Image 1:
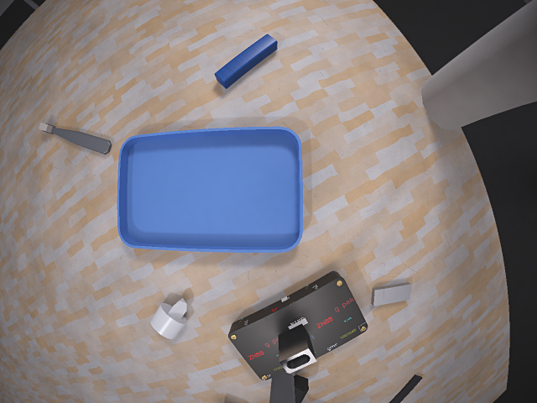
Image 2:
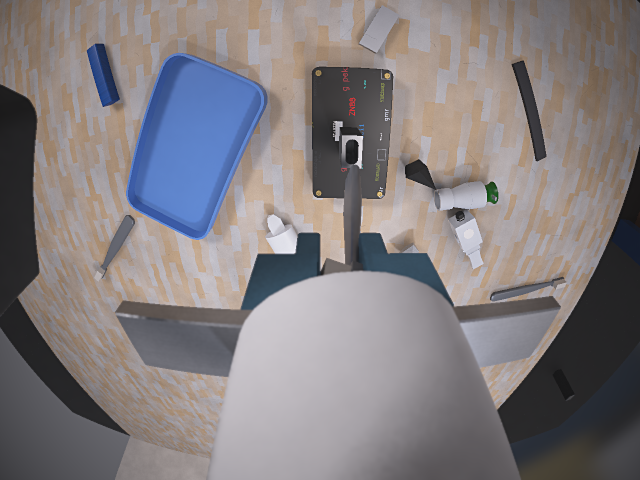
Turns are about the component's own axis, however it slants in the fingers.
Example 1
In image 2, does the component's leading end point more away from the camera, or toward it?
away
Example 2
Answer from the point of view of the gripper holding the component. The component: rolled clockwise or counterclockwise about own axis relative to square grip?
clockwise
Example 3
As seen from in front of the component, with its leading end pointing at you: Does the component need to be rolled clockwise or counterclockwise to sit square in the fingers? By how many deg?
clockwise, 19 degrees
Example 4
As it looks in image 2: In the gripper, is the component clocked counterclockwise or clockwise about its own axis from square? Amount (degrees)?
clockwise, 19 degrees
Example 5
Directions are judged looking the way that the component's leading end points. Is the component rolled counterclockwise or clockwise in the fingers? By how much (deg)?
clockwise, 19 degrees
